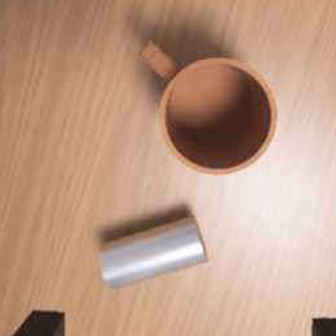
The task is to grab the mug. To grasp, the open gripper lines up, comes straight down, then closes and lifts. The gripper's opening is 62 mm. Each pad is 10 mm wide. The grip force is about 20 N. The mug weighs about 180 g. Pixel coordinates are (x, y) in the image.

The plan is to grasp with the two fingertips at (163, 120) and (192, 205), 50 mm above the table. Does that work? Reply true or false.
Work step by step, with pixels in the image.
Way in: a finger hits the mug at (160, 126).
Answer: false
